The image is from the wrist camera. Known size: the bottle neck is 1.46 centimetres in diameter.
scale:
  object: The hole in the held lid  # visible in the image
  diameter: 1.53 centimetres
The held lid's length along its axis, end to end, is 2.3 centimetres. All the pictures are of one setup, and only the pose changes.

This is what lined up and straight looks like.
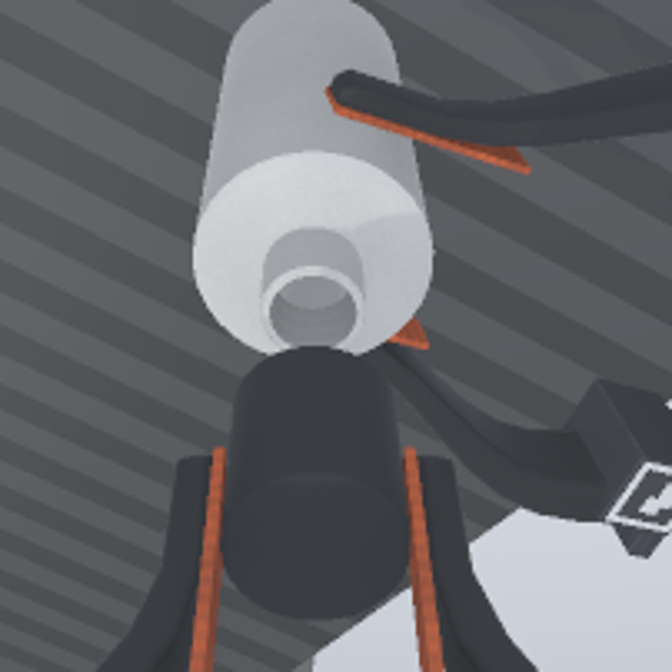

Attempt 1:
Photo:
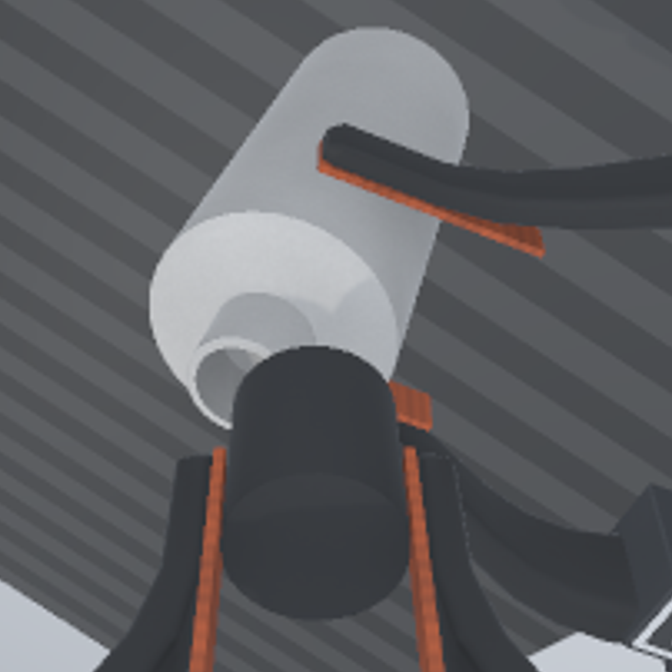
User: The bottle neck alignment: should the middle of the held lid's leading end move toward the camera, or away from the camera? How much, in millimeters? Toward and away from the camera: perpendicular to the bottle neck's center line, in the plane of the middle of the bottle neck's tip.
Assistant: Away, 6.0 mm
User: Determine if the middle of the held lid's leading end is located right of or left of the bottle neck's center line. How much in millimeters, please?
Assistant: Right, 9.6 mm
